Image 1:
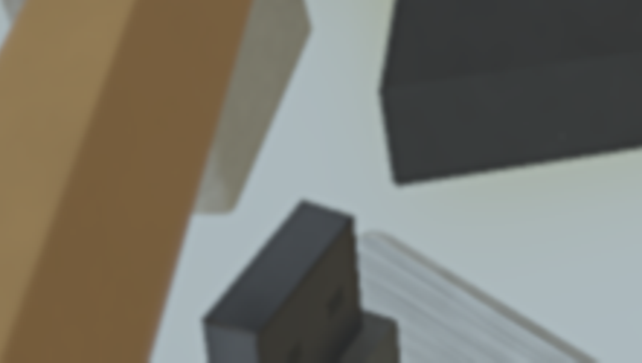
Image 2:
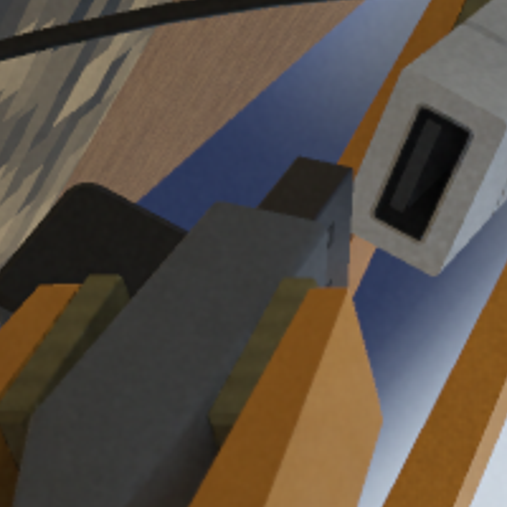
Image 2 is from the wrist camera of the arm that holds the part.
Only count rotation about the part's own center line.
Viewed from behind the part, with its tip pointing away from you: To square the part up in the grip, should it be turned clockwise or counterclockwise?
Counterclockwise

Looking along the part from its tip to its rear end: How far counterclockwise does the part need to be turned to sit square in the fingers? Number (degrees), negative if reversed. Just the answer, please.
-13
